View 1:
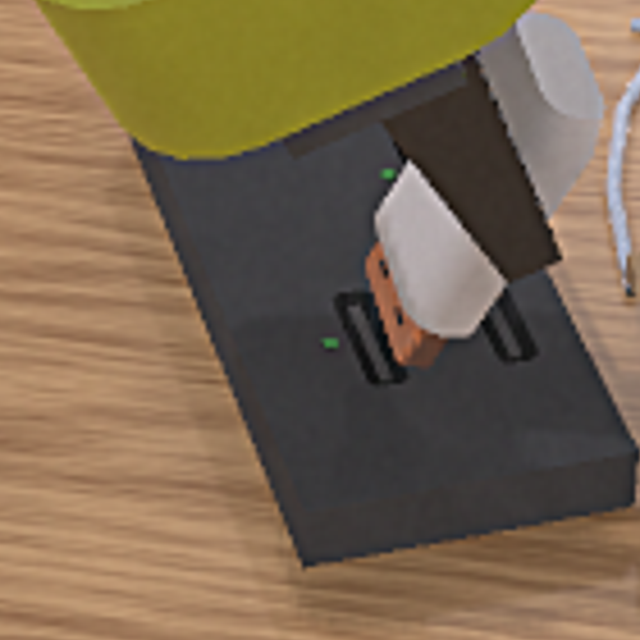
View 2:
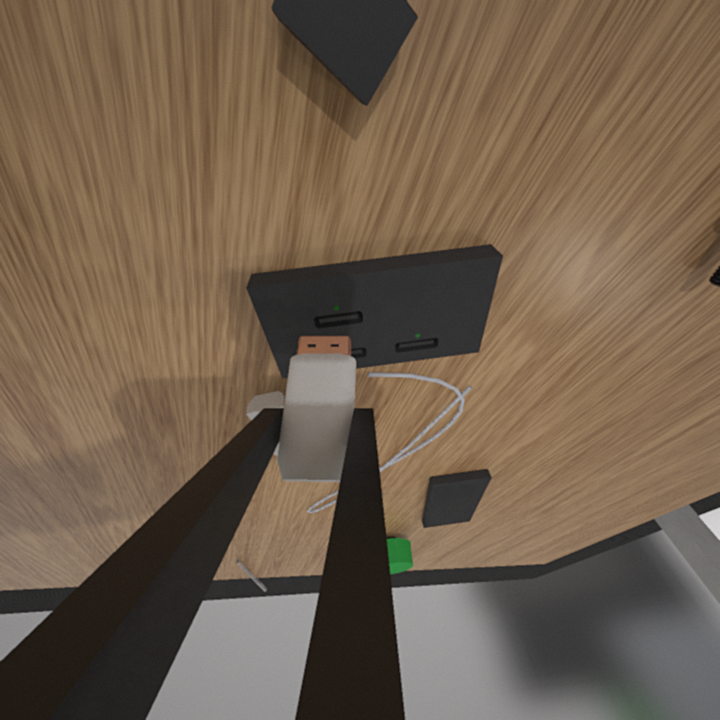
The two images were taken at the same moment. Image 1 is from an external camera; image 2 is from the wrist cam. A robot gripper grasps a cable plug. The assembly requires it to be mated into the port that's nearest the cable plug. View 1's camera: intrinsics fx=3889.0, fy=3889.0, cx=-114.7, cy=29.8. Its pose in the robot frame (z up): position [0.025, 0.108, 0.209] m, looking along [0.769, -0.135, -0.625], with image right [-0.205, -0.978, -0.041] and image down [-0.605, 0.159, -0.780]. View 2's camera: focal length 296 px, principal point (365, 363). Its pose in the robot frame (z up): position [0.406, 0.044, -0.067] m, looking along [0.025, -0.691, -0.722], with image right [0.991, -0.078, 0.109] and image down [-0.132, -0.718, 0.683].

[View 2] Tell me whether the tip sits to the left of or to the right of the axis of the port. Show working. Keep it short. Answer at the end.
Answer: Tip at (325, 339), port at (338, 319)
Gap along the axis ≈ 9.3 mm
Pushed straight in, it lands at (325, 325)
Its miss has a component of 13.8 px to the left
Scale that way ≈ 2.53 px/mm
Offset = 13.8 / 2.53 = 5.5 mm
Final answer: Left

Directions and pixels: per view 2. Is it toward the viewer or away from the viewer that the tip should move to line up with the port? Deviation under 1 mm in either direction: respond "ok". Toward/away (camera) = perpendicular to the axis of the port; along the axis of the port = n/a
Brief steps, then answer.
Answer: View 2: tip at (325, 339), port at (338, 319)
View 1: tip at (397, 313), port at (370, 337)
Let g be the gap along the axis, d the offset away from view 2's camera, and s the offset to the right in view 2
s ≈ -5.4 mm
In view 2 it looks 7.1 mm out along the axis: 0.57 g + 0.82 d + 0.03 s = 7.1
In view 1 it looks 3.5 mm across the axis (right is positive): 0.98 d - 0.22 s = 3.5
Solving: g = 9.3 mm, d = 2.4 mm
Final answer: Toward

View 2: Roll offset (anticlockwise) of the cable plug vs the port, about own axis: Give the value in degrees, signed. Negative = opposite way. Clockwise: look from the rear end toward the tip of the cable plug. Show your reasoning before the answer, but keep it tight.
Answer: Across its tip, its midline runs from (300, 339) to (350, 339)
Matched to the port, that would run from (300, 340) to (350, 339)
So it's rolled about 1° clockwise
Final answer: -1

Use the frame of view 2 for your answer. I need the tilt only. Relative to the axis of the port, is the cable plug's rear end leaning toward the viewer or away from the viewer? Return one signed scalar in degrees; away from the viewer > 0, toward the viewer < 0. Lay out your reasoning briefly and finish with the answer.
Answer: If it were straight, the cable plug would be seen about 39° from end-on
It's seen about 61° from end-on
Its rear end leans 61 - 39 = 22° away from the viewer, so its tip points toward the viewer
Final answer: 22

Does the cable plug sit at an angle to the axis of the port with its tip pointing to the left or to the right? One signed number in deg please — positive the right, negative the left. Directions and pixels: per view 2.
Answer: 6

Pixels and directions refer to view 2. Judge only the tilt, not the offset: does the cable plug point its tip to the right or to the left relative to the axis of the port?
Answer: Right
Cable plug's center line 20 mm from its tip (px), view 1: (460, 217)
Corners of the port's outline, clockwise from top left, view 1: (329, 295), (369, 288), (412, 381), (370, 388)
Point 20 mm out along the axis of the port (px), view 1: (375, 230)
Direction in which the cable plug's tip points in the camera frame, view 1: [-0.34, 0.69, 0.64]
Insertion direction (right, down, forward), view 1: [0.04, 0.78, 0.62]
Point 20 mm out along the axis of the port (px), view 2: (341, 353)
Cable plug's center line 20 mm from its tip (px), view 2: (321, 389)
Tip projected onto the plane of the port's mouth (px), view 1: (394, 363)
